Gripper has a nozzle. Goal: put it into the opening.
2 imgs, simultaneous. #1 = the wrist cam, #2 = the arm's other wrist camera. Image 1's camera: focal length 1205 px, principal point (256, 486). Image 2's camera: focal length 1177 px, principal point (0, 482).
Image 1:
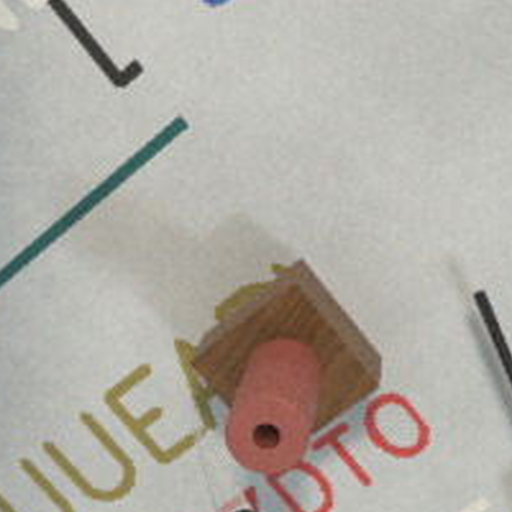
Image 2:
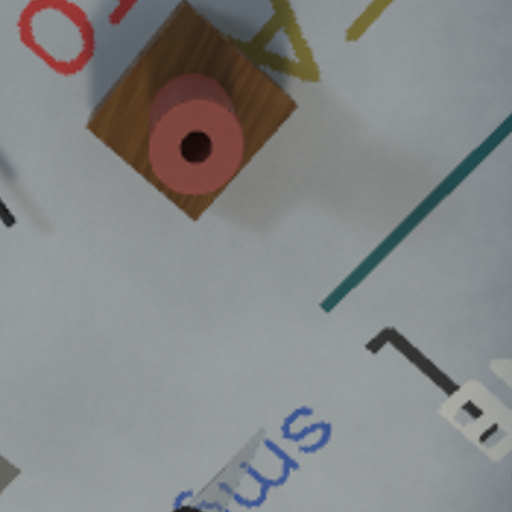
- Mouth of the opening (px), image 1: (266, 436)
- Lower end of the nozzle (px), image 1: (193, 424)
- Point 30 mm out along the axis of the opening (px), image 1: (249, 495)
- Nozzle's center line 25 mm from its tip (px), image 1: (227, 499)
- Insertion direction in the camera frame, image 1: [0.12, -0.42, 0.90]
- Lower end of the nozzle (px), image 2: (262, 432)
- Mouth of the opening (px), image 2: (196, 147)
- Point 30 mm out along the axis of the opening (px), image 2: (201, 177)
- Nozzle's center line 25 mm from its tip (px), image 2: (212, 500)
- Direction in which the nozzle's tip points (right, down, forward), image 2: [0.45, -0.41, 0.79]
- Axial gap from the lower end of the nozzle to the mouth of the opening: 0.0713 m
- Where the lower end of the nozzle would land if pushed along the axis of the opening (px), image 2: (234, 298)
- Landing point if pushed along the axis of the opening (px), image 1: (249, 295)
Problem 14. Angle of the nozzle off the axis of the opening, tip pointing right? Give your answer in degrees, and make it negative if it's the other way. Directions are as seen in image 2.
20
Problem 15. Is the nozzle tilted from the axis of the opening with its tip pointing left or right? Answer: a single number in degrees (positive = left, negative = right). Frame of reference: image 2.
-20
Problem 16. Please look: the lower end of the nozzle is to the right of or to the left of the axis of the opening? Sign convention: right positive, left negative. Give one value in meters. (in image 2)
0.0100
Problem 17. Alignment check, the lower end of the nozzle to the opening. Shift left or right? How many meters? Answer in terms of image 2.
Left, 0.0100 m
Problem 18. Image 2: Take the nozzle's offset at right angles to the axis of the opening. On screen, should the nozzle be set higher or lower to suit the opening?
higher
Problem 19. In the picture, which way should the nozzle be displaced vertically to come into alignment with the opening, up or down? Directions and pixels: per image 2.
Up
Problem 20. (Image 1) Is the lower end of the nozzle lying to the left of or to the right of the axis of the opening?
Left
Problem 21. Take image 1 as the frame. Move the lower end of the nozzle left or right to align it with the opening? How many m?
Right, 0.0132 m
